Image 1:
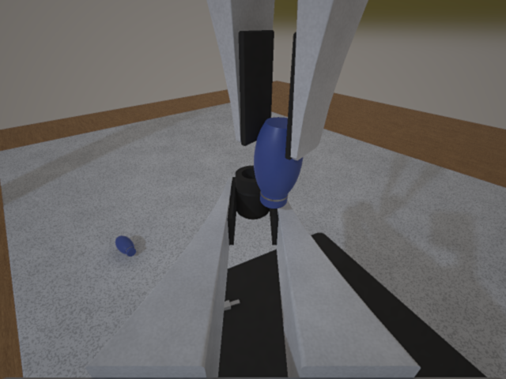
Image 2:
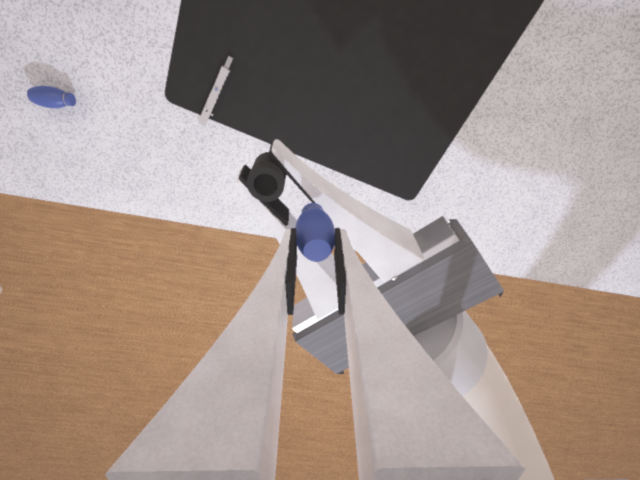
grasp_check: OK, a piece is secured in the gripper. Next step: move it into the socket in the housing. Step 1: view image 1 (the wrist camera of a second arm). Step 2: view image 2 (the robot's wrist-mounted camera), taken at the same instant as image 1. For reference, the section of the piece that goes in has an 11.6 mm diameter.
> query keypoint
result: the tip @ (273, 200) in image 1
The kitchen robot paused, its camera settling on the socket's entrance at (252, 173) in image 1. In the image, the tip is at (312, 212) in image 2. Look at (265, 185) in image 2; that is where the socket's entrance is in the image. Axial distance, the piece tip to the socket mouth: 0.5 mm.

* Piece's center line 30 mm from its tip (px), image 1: (280, 135)
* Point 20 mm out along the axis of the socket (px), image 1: (252, 136)
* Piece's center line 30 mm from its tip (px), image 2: (316, 244)
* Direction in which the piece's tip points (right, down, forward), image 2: [-0.07, -0.54, 0.84]
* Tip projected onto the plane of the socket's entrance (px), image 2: (312, 211)
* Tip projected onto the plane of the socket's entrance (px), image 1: (273, 201)

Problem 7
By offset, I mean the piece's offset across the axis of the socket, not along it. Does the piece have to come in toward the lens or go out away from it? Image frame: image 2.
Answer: in

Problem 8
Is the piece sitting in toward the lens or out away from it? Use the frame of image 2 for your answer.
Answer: out

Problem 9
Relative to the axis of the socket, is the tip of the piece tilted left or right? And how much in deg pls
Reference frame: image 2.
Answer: Left, 3°

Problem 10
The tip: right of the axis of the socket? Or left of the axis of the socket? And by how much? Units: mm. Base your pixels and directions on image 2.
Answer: Right, 25.2 mm
